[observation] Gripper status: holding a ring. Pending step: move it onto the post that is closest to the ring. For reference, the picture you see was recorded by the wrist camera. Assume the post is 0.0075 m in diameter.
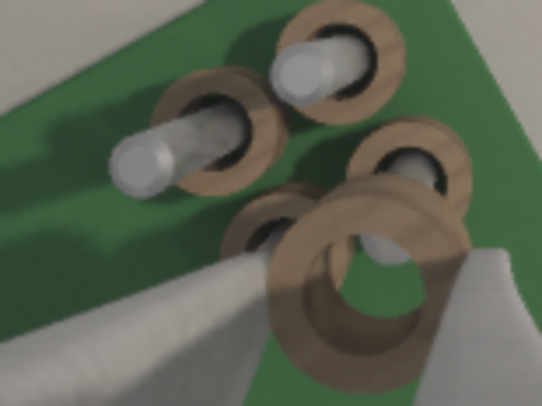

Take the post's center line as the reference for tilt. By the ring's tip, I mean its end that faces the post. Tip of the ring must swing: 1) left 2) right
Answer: 1
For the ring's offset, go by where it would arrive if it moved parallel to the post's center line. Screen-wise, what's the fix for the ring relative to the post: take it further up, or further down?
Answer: Take it further up on the screen.
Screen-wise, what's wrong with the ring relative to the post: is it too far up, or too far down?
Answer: It's too far down on the screen.
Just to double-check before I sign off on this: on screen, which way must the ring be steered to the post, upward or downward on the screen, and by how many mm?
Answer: Upward, 1 mm
